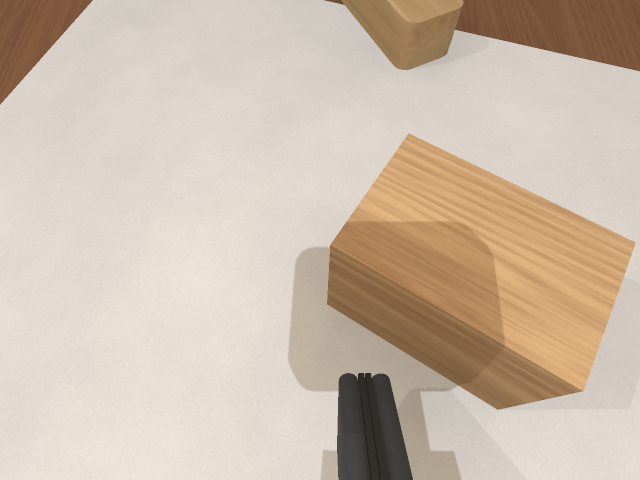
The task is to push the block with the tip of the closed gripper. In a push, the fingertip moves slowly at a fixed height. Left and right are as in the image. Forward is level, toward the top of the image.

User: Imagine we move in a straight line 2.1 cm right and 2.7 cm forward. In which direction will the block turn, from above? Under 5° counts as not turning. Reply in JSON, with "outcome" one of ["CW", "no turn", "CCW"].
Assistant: {"outcome": "no turn"}

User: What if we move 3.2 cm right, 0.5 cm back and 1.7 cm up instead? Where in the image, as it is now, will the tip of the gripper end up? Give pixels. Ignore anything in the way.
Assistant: (539, 433)

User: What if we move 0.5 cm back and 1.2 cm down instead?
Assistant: (359, 437)

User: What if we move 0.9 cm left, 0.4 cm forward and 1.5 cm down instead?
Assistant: (322, 403)

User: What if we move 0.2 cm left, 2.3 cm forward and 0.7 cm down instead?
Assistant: (350, 324)
